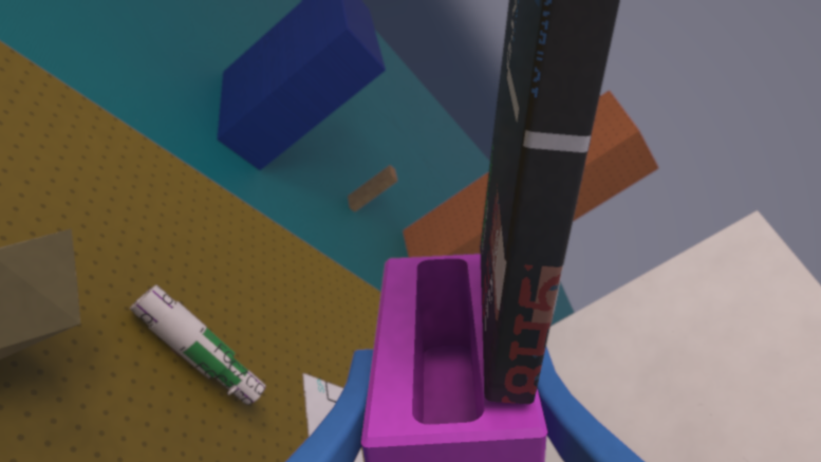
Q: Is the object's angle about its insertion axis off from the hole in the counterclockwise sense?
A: No.

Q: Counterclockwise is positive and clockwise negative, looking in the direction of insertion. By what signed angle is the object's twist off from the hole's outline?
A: -3°

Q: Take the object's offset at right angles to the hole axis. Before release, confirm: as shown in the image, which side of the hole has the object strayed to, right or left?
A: Right

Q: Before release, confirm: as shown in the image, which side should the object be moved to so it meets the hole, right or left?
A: Left

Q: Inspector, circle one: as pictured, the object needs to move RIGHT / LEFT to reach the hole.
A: Left

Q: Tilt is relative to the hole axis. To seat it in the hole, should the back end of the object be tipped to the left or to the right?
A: left

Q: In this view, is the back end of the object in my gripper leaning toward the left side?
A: No

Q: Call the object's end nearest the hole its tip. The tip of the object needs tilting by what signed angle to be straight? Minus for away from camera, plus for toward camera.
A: +2°

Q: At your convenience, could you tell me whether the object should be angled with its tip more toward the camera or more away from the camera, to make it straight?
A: Toward

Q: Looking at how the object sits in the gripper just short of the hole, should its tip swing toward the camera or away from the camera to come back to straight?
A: Its tip should swing 2° toward the camera.
